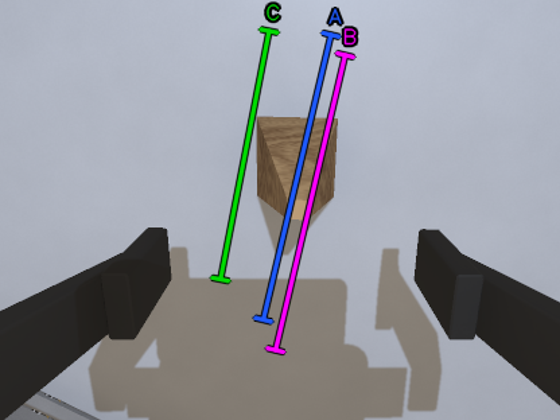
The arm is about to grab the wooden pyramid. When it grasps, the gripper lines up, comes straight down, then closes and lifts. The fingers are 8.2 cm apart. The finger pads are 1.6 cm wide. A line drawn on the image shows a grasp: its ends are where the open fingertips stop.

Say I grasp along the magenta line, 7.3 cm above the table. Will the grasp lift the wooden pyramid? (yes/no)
yes
